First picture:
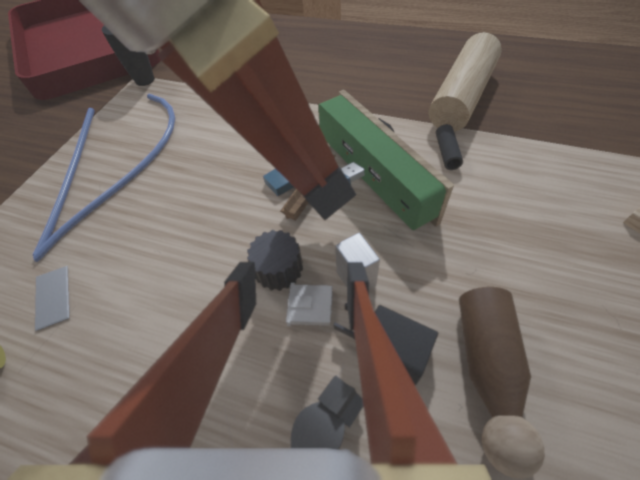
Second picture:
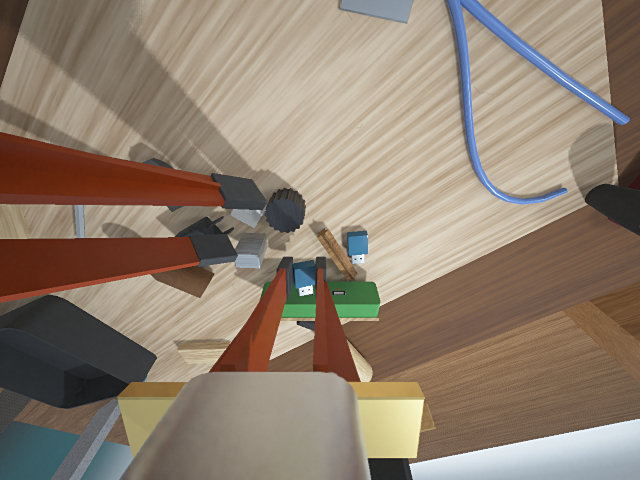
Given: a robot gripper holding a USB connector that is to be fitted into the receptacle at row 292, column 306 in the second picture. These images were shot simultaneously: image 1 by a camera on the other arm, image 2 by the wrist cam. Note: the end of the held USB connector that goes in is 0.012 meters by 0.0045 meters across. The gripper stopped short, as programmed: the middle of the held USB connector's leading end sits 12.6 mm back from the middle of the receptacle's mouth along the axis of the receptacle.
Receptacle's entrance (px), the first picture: (374, 173)
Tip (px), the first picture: (359, 168)
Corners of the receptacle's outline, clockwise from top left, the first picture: (368, 165), (380, 176), (379, 182), (368, 171)
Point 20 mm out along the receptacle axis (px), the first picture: (349, 186)
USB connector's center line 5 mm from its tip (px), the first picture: (352, 172)
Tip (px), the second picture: (305, 293)
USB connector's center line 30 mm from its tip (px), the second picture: (304, 268)
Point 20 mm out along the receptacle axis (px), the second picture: (305, 278)
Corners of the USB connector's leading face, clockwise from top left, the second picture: (298, 292), (311, 289), (312, 293), (299, 296)
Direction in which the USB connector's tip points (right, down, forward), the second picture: [0.00, 0.83, 0.56]
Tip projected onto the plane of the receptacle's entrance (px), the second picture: (306, 302)
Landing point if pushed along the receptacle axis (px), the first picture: (375, 160)

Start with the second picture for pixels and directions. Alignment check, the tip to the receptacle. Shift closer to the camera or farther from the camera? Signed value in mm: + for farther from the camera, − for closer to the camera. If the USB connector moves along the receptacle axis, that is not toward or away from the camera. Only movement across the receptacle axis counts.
+11.8

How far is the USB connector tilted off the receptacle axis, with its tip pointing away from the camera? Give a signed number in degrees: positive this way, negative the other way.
-1

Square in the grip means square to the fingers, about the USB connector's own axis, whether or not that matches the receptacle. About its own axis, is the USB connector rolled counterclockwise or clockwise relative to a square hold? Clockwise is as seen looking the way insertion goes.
Counterclockwise

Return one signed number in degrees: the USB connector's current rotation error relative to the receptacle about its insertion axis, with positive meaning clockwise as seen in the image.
-16

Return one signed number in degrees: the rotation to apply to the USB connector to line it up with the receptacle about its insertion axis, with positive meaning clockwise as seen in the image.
16
